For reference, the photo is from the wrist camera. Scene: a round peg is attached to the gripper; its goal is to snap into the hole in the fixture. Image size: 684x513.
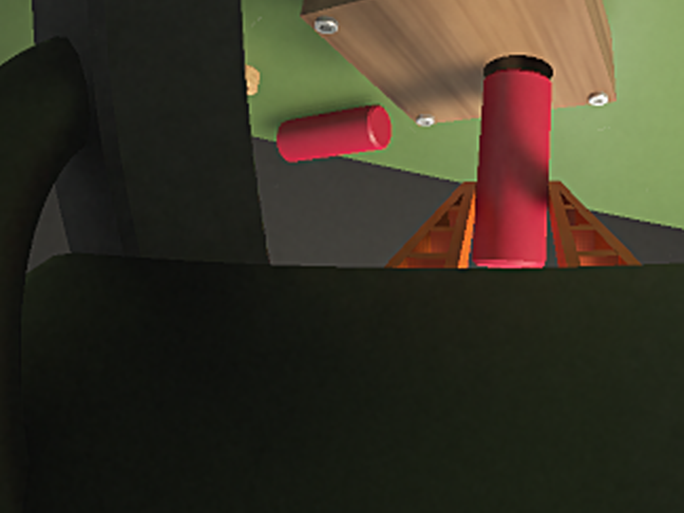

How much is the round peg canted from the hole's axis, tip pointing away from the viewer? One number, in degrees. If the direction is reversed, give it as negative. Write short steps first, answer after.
If it were straight, the round peg would be seen about 61° from end-on
It's seen about 69° from end-on
Its back end leans 69 - 61 = 8° away from the viewer, so its tip points toward the viewer
Answer: -8
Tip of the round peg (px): [518, 80]
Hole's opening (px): [518, 73]
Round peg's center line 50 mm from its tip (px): [509, 245]
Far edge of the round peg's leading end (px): [518, 90]
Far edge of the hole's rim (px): [518, 89]
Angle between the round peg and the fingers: 62 degrees
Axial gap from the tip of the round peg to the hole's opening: 2.6 mm
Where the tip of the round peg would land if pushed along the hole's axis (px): [518, 72]
